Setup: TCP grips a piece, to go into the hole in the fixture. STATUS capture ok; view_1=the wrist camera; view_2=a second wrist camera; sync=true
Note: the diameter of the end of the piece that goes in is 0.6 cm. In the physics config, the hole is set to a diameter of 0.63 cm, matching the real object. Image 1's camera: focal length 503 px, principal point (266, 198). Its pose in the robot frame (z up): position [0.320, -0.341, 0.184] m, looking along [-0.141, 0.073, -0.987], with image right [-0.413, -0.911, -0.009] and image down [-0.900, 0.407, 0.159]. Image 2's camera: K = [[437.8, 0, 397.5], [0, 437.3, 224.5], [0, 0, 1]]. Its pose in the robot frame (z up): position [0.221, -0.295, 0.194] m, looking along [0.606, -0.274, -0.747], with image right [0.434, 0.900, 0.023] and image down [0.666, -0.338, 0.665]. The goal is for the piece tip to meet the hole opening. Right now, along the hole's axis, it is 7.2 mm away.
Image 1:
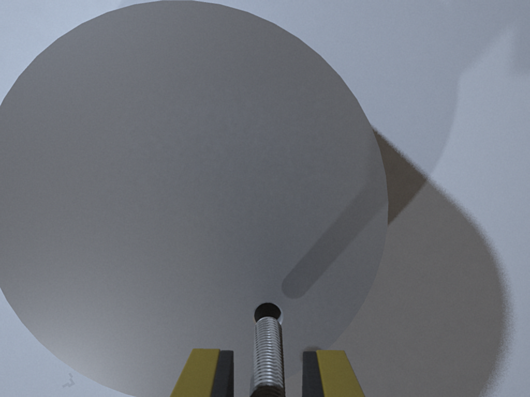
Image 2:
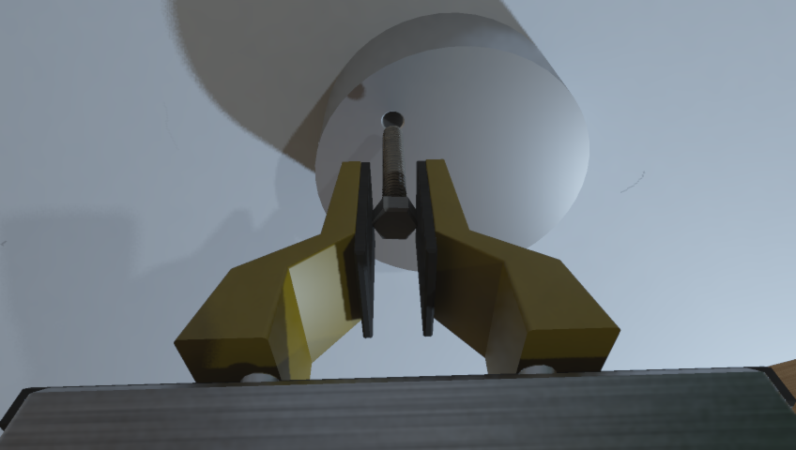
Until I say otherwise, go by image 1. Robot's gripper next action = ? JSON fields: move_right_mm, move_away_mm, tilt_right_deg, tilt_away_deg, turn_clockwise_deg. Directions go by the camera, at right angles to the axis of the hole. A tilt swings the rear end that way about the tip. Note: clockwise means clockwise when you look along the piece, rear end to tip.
{"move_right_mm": -0.1, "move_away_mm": 0.1, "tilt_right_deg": 0, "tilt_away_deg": 0, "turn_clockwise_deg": 0}
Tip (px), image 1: (268, 329)
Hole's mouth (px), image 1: (267, 316)
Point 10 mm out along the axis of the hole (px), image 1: (267, 334)
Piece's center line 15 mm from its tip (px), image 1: (267, 362)
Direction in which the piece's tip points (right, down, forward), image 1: [0.01, -0.16, 0.99]
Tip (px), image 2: (392, 133)
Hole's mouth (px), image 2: (392, 121)
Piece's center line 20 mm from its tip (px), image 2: (393, 173)
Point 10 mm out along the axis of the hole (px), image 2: (393, 138)
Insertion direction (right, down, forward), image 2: [-0.02, -0.66, 0.75]
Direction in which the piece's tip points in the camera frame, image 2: [-0.02, -0.66, 0.75]
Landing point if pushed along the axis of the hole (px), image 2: (392, 121)
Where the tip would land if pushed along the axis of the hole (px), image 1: (268, 316)
